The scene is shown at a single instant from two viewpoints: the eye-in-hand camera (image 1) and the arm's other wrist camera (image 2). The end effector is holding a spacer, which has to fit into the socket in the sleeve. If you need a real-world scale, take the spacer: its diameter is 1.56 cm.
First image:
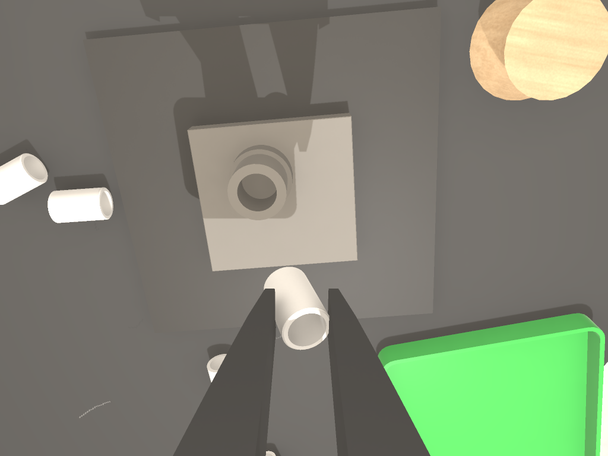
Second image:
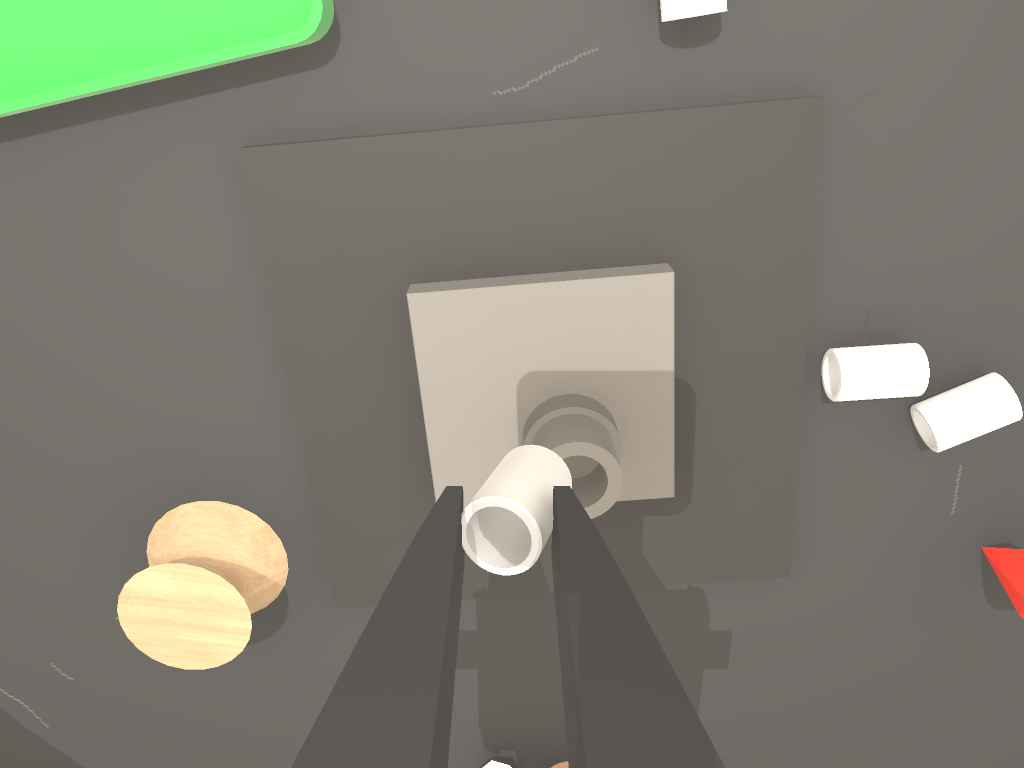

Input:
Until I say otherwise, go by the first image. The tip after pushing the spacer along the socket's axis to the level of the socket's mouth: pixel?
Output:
[288, 242]

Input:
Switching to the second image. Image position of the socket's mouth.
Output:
[577, 482]

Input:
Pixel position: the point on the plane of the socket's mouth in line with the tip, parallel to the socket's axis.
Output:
[530, 405]

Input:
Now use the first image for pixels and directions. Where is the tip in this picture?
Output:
[285, 286]

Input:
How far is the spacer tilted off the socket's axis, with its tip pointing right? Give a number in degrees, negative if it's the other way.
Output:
-18

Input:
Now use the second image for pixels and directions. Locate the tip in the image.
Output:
[534, 480]

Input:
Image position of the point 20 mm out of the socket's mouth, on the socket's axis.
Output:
[584, 525]

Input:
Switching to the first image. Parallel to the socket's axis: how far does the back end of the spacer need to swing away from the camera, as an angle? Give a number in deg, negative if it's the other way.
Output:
-1

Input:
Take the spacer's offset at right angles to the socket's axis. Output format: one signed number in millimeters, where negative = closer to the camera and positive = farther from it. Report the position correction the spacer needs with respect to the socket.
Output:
-19.5

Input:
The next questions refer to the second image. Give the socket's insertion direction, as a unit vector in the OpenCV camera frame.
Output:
[0.00, -0.39, 0.92]

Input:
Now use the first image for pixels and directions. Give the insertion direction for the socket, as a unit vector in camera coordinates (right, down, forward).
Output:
[0.00, -0.38, 0.93]

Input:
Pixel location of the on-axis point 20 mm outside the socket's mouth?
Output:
[251, 210]

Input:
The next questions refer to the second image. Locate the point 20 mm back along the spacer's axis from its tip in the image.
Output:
[505, 526]

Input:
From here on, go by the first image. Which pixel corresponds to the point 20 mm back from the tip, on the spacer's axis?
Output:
[303, 321]

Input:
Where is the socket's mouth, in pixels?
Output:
[257, 192]

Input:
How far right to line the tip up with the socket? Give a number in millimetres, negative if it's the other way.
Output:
-16.0

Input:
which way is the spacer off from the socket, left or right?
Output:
right

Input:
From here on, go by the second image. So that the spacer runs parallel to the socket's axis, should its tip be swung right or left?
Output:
Left

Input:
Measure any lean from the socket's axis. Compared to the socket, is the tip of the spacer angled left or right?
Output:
Right.
